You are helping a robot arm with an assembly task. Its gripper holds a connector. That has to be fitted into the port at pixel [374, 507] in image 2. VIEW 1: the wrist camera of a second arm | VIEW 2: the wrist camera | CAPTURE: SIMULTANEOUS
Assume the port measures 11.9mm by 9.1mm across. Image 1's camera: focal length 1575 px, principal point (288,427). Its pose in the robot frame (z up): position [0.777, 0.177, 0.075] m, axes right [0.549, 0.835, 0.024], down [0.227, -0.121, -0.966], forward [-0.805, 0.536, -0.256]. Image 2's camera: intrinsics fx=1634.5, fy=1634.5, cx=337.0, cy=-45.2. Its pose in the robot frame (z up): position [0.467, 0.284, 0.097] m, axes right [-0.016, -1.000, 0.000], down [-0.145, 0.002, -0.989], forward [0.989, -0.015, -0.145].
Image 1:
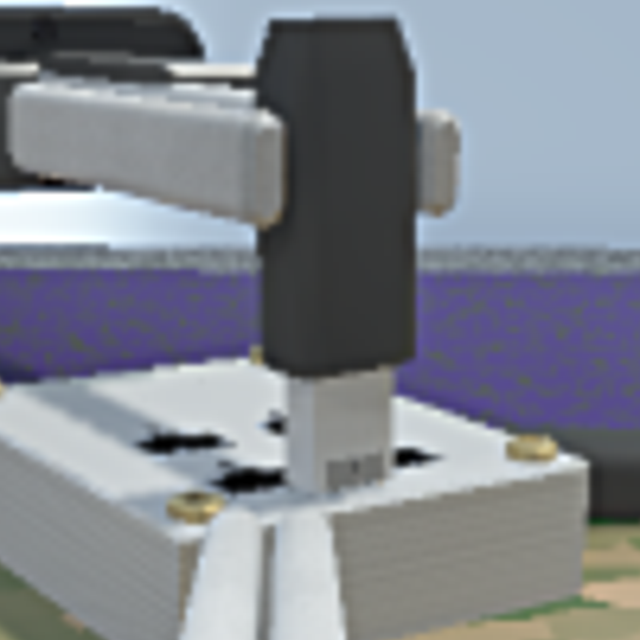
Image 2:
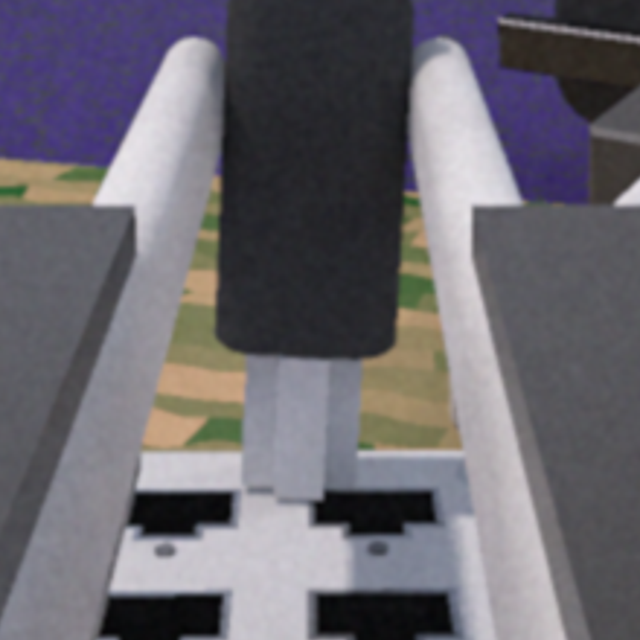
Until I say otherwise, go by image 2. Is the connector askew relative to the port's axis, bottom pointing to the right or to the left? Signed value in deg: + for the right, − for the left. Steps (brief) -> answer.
Bottom at (298,474)
30 mm back along its center line: (312,193)
If it were straight, that would be at (297,192)
The difference has a component of 14.4 px to the right
At about 9.98 px/mm, that's 14.4 / 9.98 = 1.4 mm
Its top leans asin(1.4 / 30) = 3° that way, so its bottom points to the left
=> -3
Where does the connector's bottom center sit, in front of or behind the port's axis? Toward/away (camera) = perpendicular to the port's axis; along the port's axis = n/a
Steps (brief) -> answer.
Image 2: bottom at (298,474), port at (374,507)
Image 1: bottom at (340,482), port at (260,481)
Let g be the gap along the axis, d the offset away from image 2's camera, and s the offset to the right in image 2
s ≈ -7.7 mm
In image 2 it looks 3.1 mm out along the axis: 0.89 g + 0.45 d + 0.01 s = 3.1
In image 1 it looks 0.1 mm out along the axis: 0.96 g - 0.25 d - 0.15 s = 0.1
Solving: g = 0.5 mm, d = 6.1 mm
=> behind
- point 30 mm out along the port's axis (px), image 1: (265,239)
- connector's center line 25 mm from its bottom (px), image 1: (337,281)
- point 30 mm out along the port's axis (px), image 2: (375,215)
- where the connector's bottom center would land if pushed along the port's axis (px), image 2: (298,478)
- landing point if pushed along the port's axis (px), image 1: (339,485)
